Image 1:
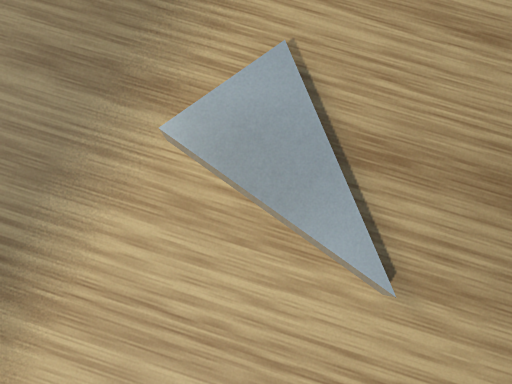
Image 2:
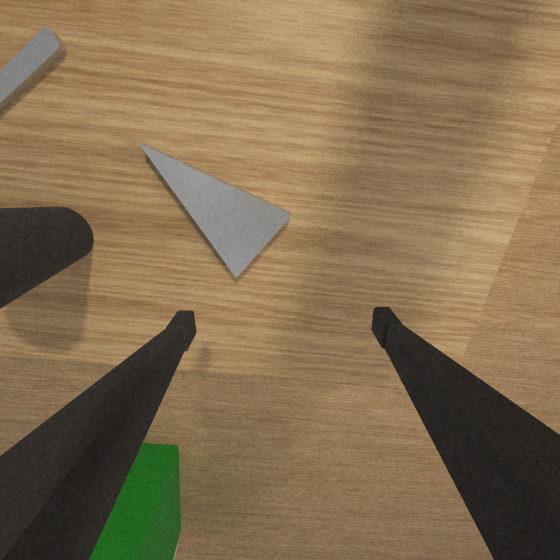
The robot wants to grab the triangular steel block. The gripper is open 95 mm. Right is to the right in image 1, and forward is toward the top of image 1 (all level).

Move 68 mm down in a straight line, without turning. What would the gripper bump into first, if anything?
Nothing
